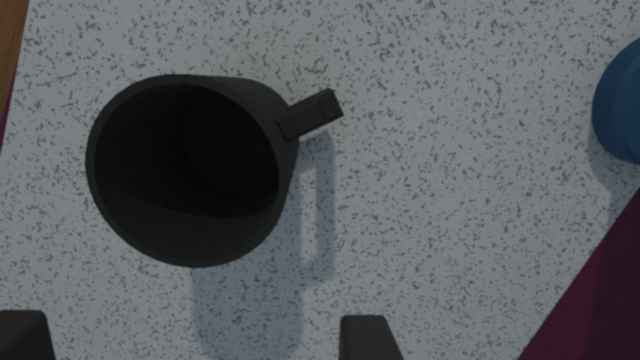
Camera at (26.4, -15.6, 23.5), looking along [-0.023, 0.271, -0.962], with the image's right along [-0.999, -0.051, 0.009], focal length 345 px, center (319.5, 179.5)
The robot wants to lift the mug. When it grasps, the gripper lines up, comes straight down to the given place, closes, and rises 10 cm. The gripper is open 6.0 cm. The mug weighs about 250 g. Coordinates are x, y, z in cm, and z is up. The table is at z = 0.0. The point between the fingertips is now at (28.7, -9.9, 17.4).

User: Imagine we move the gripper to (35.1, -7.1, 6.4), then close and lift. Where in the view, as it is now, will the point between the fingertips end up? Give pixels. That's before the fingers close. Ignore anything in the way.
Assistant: (147, 237)

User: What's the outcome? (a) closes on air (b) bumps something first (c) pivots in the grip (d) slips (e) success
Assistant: b

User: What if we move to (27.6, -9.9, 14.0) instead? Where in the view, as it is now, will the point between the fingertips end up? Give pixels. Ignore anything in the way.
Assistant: (269, 272)

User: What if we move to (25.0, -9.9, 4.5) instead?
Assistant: (337, 186)

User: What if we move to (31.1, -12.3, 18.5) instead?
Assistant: (19, 280)

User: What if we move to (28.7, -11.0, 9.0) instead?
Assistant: (259, 188)

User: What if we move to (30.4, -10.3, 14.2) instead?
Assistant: (175, 258)

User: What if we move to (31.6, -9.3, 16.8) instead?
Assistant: (80, 353)
